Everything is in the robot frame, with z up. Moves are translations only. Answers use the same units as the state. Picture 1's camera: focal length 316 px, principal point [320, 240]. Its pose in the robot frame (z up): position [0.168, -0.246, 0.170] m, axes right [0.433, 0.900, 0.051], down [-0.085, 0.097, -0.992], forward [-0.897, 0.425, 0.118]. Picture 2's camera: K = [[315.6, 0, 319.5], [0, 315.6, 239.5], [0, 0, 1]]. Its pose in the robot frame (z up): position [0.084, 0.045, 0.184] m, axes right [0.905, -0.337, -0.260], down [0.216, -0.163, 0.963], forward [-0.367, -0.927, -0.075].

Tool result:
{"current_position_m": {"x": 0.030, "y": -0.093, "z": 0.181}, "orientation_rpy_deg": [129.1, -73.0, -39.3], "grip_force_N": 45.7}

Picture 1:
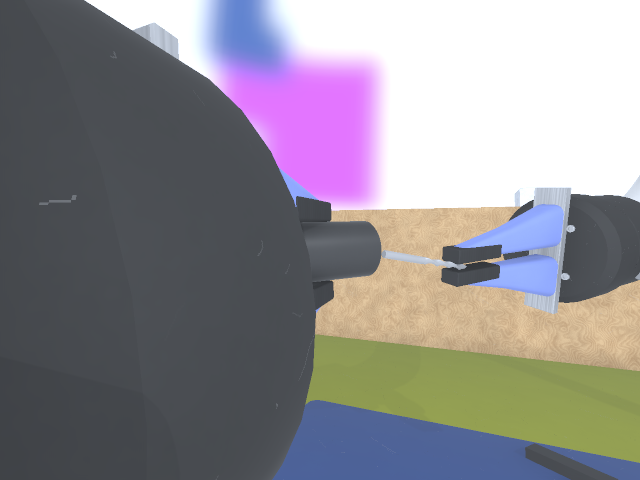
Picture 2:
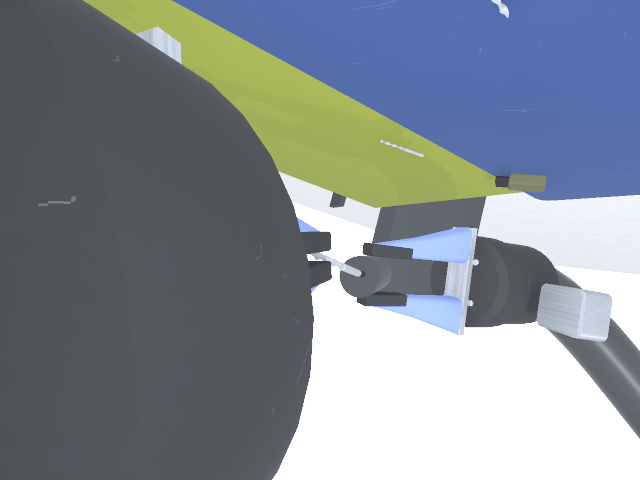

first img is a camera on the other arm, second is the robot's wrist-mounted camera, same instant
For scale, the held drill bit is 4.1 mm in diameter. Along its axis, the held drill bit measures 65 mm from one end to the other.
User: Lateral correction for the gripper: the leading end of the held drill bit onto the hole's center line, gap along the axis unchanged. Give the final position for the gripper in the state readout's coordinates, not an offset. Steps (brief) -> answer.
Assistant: Now at {"x": 0.030, "y": -0.093, "z": 0.181}
Move by {"x": 0.000, "y": 0.000, "z": 0.001}
x: 0.030 + 0.000 = 0.030
y: -0.093 + 0.000 = -0.093
z: 0.181 + 0.001 = 0.182
Answer: {"x": 0.030, "y": -0.093, "z": 0.182}
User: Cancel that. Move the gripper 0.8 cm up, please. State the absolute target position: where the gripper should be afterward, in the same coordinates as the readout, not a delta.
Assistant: {"x": 0.030, "y": -0.093, "z": 0.189}
